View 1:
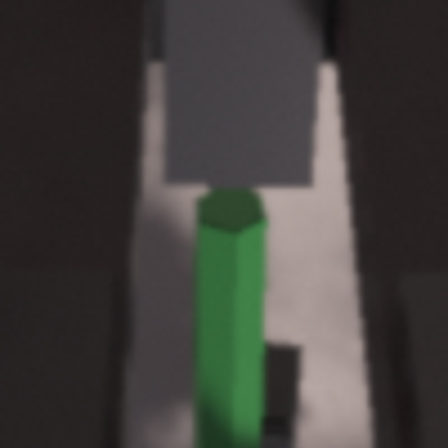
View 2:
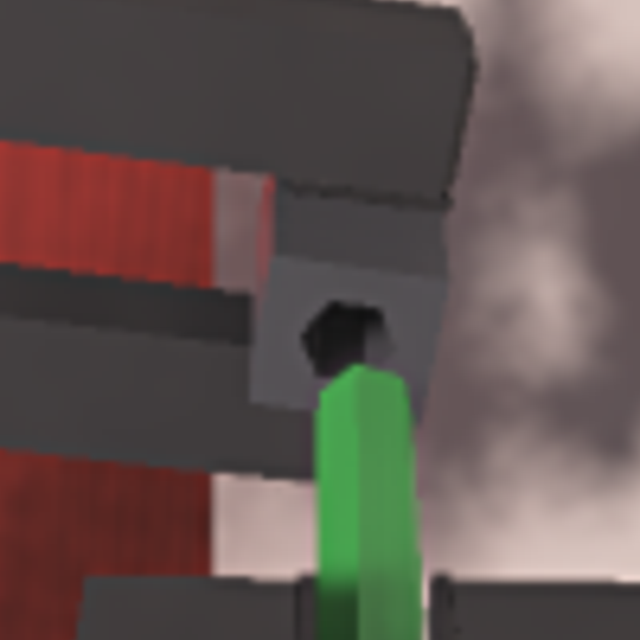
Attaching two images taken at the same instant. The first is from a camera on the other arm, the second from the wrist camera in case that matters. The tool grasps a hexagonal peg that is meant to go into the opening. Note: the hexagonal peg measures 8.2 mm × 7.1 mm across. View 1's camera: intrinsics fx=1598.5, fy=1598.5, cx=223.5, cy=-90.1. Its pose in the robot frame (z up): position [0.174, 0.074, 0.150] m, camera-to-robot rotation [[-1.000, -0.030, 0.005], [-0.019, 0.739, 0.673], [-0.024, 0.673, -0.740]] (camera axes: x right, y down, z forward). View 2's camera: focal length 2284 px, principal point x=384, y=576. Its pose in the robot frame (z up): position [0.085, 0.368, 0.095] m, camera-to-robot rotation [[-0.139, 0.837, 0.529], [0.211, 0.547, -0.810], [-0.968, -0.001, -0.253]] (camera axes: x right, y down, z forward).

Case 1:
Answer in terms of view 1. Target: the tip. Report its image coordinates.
x=230, y=205
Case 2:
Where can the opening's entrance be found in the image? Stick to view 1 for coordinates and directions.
x=236, y=135
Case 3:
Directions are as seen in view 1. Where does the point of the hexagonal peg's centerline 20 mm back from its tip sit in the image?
x=228, y=345
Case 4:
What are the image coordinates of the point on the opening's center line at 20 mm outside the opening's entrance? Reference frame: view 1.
x=231, y=283
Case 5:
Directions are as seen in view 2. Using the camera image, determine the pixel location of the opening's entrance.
x=347, y=342
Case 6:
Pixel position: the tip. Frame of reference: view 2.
x=365, y=405
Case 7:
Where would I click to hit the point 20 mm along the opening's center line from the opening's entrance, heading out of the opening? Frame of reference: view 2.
x=350, y=457
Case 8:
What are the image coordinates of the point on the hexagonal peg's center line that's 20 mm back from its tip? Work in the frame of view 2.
x=368, y=530
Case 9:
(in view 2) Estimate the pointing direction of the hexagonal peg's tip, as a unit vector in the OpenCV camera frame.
[-0.02, -0.53, 0.85]
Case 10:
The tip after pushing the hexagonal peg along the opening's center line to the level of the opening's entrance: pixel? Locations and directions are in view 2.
x=363, y=348
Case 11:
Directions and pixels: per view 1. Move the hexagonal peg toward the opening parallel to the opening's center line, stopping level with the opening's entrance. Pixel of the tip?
x=233, y=126
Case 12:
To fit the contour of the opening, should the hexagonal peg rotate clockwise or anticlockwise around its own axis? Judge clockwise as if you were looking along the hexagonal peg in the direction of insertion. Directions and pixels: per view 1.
Anticlockwise
